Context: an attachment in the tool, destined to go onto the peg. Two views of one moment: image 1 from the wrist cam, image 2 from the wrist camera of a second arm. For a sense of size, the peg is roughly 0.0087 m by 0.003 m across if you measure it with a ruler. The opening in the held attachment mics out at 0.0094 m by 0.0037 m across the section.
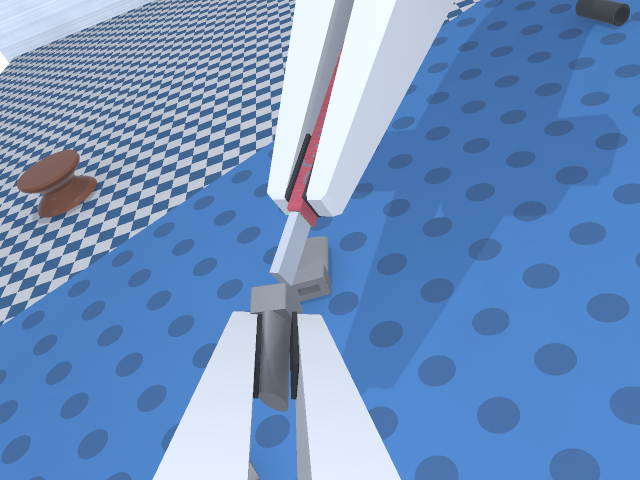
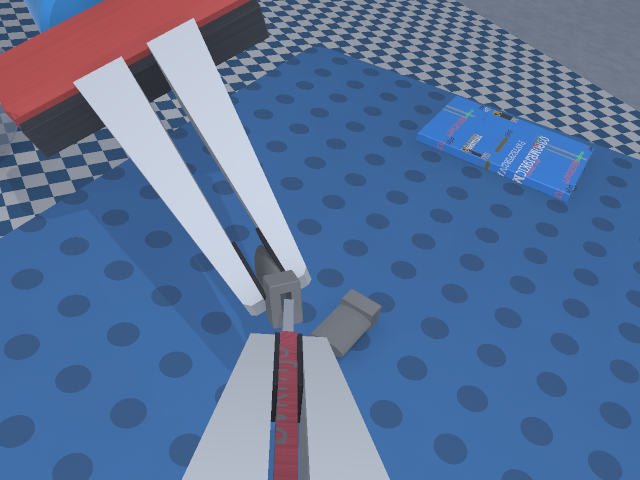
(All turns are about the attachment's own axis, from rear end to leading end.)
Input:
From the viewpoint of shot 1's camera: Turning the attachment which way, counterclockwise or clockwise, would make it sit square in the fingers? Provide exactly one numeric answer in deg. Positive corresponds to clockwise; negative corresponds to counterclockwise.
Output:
21
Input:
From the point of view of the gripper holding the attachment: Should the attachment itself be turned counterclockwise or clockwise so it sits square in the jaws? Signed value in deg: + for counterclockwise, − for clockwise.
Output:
-21
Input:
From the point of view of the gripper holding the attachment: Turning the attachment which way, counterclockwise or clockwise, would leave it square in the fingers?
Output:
Clockwise
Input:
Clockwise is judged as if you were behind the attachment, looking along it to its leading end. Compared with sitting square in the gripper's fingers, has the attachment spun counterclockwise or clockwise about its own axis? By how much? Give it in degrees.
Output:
21° counterclockwise
